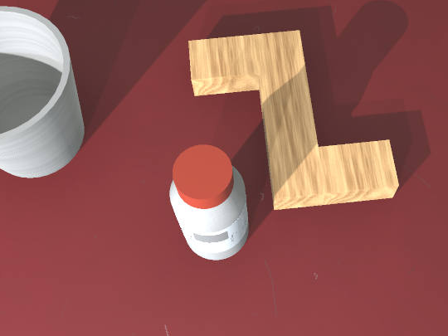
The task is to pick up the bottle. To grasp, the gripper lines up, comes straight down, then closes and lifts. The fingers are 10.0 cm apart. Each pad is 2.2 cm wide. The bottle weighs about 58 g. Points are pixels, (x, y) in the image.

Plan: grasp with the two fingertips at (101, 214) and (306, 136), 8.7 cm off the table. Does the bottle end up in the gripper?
No
